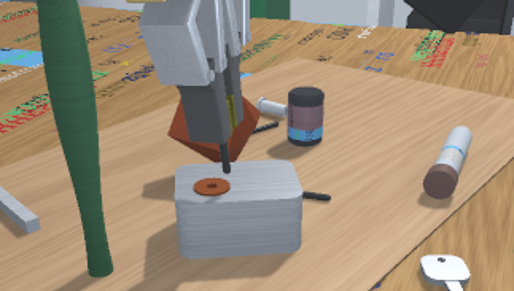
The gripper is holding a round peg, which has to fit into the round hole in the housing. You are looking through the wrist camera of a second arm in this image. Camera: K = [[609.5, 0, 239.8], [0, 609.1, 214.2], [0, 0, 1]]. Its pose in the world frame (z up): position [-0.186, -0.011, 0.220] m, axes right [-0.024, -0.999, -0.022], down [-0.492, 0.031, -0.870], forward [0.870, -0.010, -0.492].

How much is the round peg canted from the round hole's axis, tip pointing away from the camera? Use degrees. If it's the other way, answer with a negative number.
4.2
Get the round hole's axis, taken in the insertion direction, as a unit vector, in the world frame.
[0.00, 0.00, -1.00]
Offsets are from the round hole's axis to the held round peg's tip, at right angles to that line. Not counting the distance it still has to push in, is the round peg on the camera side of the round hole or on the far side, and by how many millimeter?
On the camera side, 3.6 mm.
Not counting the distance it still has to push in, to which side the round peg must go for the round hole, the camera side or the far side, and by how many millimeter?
To the far side, 3.6 mm.
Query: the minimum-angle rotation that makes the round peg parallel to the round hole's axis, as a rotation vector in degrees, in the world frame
[5, 4, 0]
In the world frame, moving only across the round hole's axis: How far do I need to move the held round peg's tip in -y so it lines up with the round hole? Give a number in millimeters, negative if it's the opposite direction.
-8.3
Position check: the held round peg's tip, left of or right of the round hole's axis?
right
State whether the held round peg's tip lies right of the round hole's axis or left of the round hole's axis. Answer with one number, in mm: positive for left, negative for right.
-8.2
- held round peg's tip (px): (227, 173)
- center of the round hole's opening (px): (211, 185)
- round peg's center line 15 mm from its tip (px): (223, 147)
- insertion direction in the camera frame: [0.02, 0.87, 0.49]
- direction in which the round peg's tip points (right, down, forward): [0.11, 0.82, 0.56]
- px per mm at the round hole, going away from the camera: 0.9
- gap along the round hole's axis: 8.3 mm
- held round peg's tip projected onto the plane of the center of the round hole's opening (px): (227, 188)
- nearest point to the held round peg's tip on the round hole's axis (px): (211, 171)
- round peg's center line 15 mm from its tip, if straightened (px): (226, 146)
